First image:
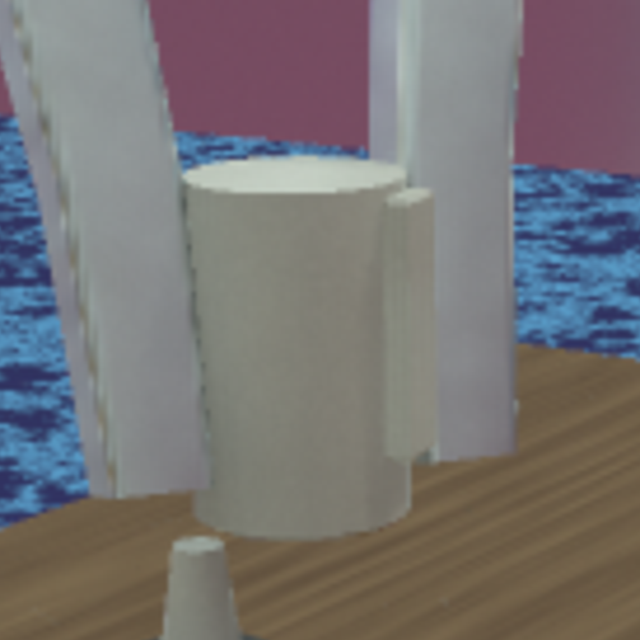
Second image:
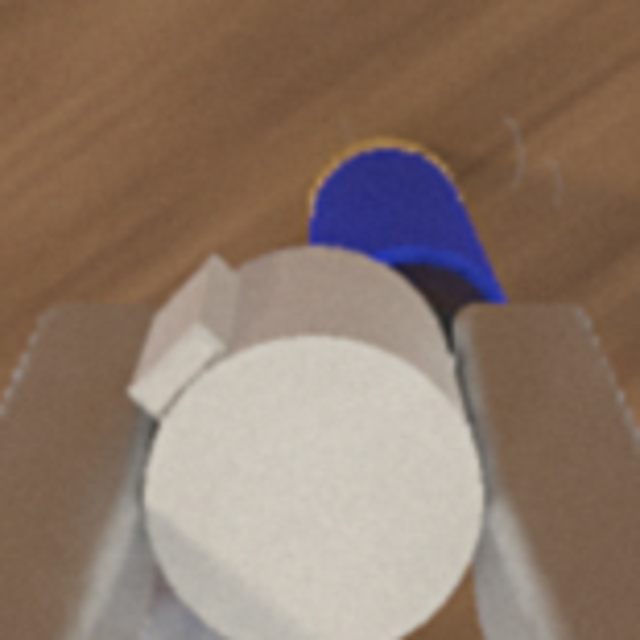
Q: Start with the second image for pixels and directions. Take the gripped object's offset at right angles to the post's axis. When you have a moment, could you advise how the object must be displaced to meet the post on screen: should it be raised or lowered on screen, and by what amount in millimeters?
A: Lowered, 5 mm
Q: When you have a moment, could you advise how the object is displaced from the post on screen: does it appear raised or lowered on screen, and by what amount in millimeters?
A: Raised, 5 mm
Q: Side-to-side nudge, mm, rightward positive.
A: 9 mm
